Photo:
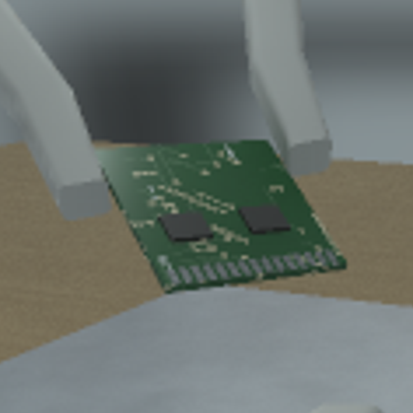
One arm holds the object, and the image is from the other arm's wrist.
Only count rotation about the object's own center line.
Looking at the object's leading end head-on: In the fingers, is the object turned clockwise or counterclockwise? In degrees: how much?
11° clockwise
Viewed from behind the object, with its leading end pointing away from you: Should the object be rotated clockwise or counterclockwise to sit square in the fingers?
Clockwise
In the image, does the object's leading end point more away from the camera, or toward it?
Toward
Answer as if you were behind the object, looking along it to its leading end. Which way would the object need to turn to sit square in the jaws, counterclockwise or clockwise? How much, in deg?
11° clockwise
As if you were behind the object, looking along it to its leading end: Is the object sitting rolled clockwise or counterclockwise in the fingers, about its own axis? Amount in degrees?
11° counterclockwise
